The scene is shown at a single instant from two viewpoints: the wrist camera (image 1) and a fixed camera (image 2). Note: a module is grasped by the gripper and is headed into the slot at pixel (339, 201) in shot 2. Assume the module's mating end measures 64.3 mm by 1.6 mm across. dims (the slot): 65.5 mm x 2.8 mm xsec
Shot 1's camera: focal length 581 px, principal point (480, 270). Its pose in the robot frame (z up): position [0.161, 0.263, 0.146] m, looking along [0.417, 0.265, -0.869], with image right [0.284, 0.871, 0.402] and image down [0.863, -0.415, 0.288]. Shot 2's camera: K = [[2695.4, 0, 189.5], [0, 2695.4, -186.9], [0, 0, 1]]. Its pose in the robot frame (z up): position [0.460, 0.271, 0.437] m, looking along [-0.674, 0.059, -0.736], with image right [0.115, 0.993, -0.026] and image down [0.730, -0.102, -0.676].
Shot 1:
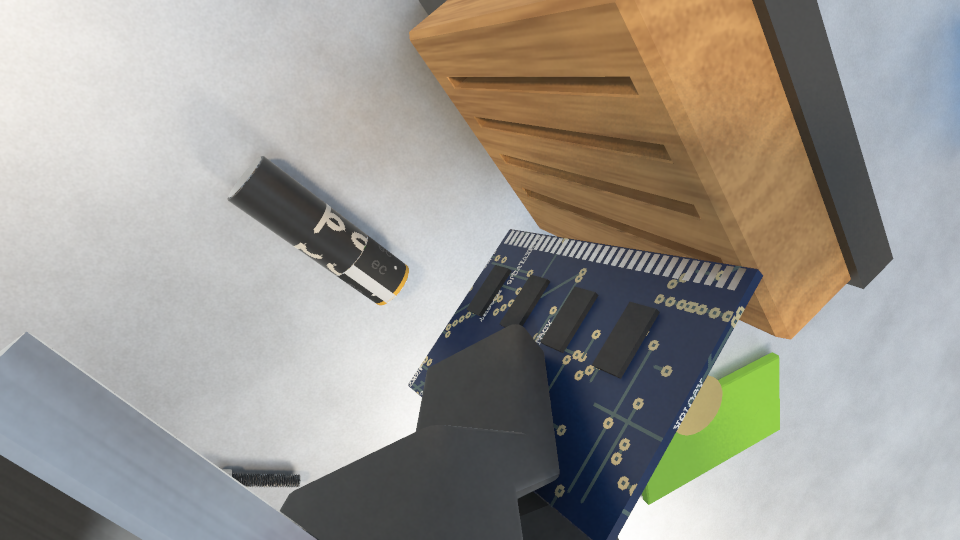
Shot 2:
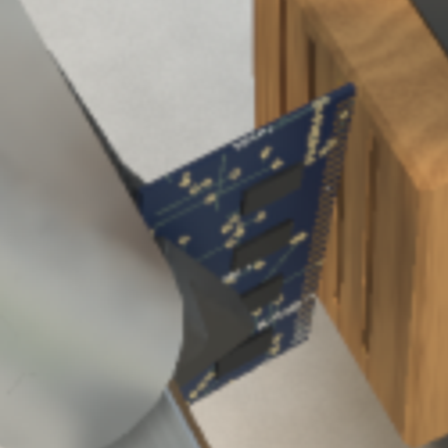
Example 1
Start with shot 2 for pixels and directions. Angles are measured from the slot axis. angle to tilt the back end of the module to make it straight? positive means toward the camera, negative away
-14°
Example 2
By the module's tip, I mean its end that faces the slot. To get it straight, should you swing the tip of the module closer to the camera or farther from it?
closer
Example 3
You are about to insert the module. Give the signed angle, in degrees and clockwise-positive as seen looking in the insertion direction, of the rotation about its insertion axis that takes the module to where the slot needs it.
+2°
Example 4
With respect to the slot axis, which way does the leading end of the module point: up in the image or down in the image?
up
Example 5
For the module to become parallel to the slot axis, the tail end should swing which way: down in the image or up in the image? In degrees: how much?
up, 5°
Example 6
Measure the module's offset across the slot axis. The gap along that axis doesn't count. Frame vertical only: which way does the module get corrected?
Toward the top
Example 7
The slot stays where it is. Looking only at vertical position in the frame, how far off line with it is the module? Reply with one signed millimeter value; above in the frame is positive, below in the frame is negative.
-1.7 mm
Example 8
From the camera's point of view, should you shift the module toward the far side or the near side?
The far side
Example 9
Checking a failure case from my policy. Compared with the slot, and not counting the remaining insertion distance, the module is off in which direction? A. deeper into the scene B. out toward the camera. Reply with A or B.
B
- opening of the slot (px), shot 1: (575, 179)
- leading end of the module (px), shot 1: (604, 245)
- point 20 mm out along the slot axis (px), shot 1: (500, 246)
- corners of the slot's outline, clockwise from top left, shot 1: (499, 154), (693, 205), (700, 219), (505, 163)
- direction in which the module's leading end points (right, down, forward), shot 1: [0.54, -0.82, 0.16]
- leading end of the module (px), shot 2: (329, 215)
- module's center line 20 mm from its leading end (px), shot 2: (234, 266)
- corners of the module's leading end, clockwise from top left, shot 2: (351, 85), (357, 92), (309, 335), (303, 329)
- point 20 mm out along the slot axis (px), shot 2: (234, 244)
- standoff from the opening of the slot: 6.4 mm
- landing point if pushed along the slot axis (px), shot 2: (363, 201)
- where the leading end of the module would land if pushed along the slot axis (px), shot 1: (629, 222)
